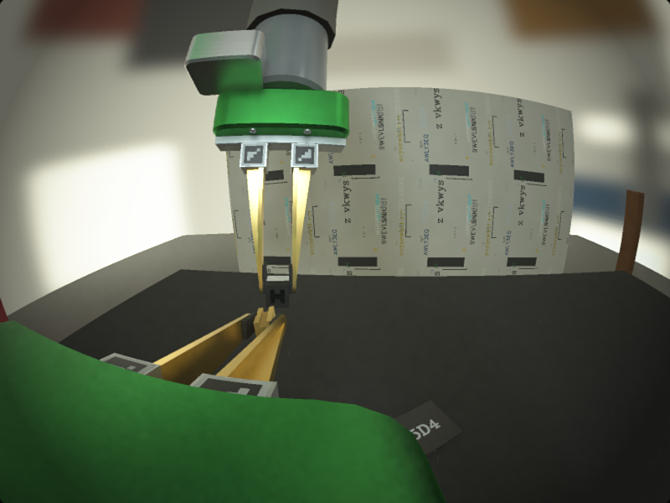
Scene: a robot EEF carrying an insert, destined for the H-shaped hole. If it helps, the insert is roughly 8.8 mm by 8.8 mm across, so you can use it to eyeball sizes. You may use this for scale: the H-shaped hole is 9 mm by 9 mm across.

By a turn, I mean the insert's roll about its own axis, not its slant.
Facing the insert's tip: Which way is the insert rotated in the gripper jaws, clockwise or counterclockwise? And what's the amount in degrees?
Clockwise, 7°
